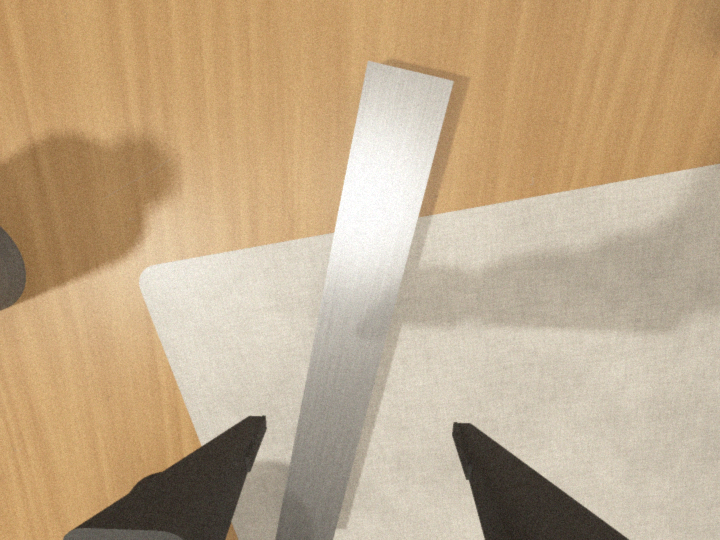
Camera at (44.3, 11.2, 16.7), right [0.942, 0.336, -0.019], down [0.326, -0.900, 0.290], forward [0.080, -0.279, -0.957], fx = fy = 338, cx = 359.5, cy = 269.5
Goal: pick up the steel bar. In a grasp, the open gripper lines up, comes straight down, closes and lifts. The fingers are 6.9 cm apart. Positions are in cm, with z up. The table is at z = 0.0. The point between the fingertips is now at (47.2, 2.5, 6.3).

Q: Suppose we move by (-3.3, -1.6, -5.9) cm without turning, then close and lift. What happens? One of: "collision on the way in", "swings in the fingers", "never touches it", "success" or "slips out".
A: collision on the way in

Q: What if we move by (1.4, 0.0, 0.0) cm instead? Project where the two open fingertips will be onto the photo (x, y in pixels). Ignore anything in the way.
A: (301, 432) and (485, 438)
